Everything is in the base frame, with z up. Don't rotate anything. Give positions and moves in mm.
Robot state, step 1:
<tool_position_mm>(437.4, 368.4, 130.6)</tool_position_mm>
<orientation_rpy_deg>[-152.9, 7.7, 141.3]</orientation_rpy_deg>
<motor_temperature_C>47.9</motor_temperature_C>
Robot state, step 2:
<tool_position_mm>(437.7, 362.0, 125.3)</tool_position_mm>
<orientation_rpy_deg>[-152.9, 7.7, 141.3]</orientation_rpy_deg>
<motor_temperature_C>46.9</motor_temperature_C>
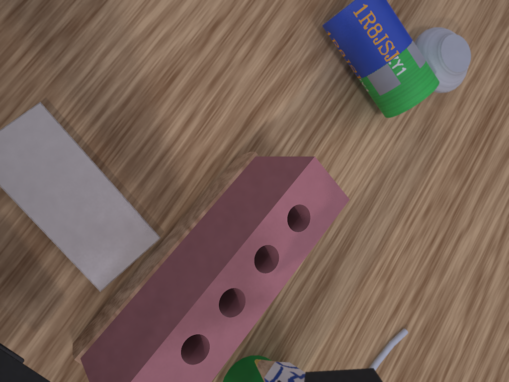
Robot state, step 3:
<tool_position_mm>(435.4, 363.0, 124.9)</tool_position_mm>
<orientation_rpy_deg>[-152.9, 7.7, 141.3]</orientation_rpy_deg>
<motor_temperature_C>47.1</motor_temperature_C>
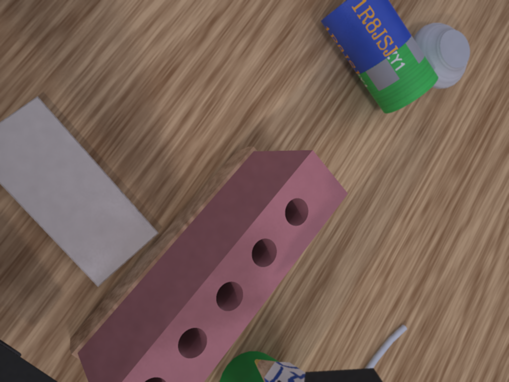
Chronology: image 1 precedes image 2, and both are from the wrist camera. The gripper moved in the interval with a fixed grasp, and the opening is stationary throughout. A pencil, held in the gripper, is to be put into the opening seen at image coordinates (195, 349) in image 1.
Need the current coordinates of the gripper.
(435.4, 363.0, 124.9)
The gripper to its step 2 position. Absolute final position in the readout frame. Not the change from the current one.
(437.7, 362.0, 125.3)
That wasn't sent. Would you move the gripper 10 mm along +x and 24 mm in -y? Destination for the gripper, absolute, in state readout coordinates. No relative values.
(445.4, 339.0, 124.9)
